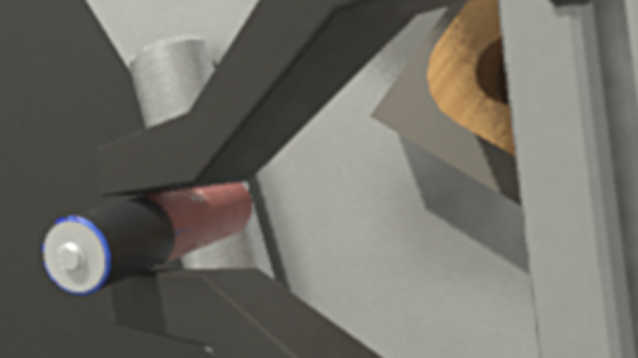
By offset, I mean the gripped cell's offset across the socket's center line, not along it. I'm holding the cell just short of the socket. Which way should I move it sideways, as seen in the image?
Right.

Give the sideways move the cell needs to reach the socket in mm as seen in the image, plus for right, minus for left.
+38.9 mm

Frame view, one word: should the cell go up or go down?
up

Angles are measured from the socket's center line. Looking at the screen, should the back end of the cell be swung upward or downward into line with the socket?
upward

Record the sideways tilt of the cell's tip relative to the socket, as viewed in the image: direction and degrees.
Right, 2.7°

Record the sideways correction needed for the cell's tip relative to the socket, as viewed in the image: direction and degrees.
Left, 2.7°

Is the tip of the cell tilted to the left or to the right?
The tip is tilted to the right.
